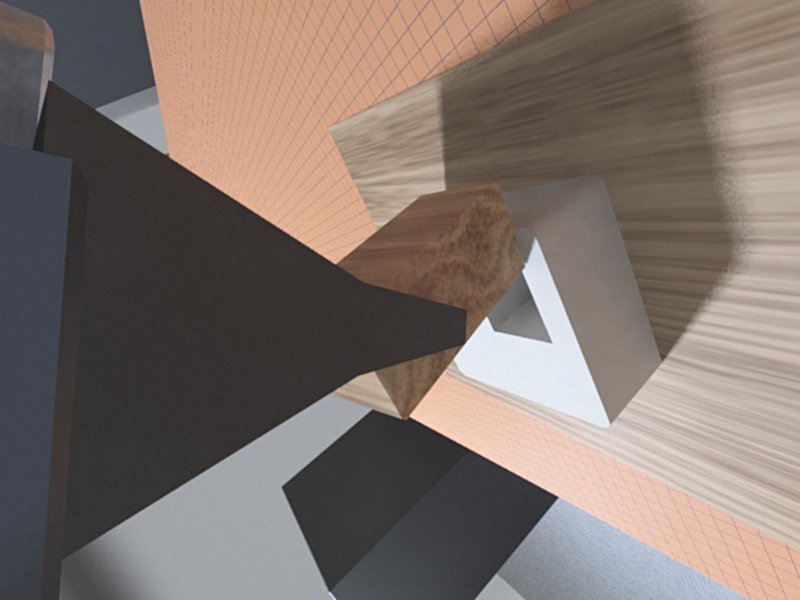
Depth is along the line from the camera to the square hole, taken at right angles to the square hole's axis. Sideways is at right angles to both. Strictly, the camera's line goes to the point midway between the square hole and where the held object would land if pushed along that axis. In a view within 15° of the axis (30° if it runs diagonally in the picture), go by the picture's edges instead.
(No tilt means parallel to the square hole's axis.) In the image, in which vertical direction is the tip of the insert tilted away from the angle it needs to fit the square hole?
Up
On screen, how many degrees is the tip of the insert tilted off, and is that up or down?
8°, up
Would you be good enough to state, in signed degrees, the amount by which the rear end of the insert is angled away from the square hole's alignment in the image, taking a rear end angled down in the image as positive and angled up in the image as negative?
+8°
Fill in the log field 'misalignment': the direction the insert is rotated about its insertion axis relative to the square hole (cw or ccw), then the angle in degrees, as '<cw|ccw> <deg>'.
cw 6
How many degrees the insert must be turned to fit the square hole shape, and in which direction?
6° counterclockwise
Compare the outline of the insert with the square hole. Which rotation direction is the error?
Clockwise
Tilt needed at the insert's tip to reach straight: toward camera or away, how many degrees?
Toward, 11°
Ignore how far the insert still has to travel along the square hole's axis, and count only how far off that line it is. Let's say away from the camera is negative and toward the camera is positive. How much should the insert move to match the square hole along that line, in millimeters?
-18.4 mm
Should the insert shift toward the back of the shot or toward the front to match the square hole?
Toward the back
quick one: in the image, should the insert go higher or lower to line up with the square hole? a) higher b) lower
b
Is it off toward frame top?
Yes
